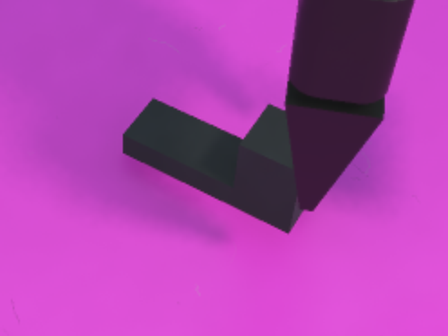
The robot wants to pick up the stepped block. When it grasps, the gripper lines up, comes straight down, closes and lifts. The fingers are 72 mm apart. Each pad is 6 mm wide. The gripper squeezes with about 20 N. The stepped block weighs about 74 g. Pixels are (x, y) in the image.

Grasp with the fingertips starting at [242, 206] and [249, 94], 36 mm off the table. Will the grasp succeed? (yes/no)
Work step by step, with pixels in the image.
Way in: clear.
The fingers overlap it by 13 mm from their tips.
They meet a corner or a slope.
That's too steep for friction to hold.
Answer: no
